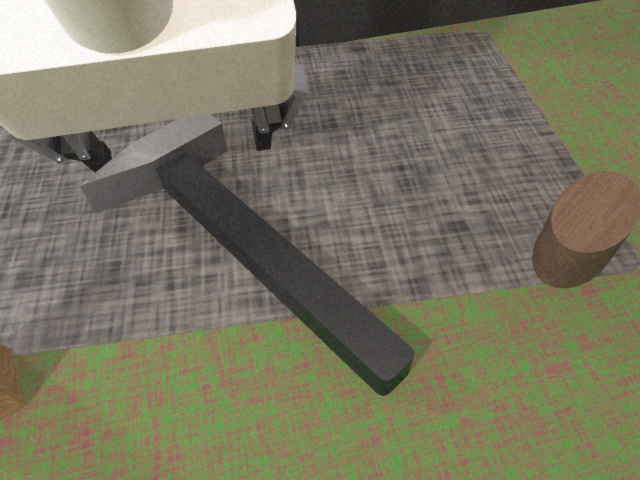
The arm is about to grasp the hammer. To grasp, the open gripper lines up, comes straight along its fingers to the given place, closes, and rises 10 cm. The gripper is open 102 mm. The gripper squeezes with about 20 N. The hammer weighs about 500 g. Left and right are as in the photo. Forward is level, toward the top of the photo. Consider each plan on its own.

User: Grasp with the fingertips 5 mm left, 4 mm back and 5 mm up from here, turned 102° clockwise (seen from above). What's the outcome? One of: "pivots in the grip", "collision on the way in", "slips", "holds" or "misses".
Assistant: slips

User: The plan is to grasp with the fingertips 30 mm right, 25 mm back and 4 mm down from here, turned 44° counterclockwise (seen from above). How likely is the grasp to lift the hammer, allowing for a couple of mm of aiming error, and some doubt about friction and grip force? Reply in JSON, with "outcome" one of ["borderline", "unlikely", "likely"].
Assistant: {"outcome": "likely"}

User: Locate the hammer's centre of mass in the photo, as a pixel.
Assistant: (177, 166)

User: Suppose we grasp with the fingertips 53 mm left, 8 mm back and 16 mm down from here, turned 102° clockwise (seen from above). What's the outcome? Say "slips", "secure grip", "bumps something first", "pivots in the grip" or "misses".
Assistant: bumps something first

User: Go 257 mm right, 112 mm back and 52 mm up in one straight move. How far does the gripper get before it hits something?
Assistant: About 4 mm

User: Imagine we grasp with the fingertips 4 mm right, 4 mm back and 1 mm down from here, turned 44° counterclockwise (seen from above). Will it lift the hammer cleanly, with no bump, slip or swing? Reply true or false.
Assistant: true

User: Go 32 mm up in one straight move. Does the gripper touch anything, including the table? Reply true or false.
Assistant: false

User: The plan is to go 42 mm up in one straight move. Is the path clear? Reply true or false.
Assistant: true
